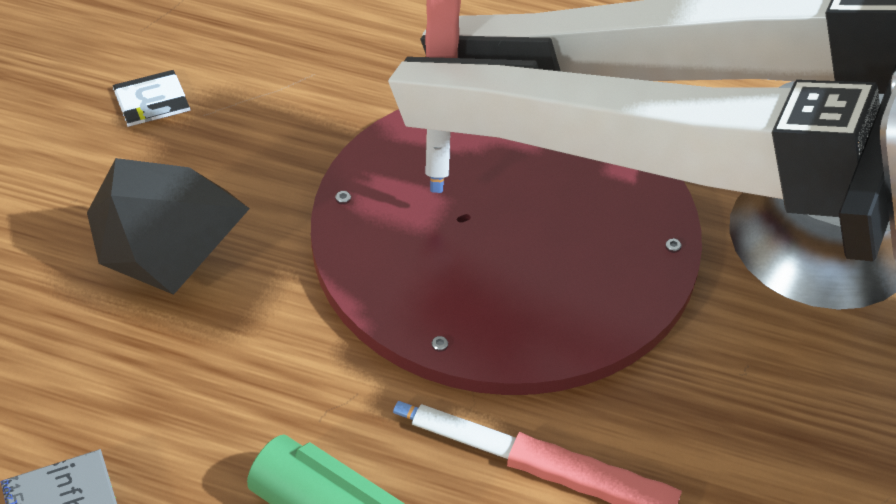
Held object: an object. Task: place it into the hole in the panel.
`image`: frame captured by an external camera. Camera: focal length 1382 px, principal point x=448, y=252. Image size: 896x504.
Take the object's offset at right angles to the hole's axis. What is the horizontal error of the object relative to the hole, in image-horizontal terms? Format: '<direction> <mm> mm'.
left 7.7 mm

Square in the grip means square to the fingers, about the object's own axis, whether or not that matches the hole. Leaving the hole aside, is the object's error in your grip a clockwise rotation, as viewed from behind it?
No

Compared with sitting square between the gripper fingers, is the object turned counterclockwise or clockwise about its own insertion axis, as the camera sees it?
Counterclockwise

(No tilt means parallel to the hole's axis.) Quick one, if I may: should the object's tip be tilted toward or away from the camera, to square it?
Away

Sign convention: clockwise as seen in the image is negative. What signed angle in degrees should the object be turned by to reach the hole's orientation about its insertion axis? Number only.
32.4

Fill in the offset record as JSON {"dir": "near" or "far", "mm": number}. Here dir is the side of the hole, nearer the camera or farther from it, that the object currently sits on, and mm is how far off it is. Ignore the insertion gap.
{"dir": "far", "mm": 1.4}

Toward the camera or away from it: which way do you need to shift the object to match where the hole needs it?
Toward
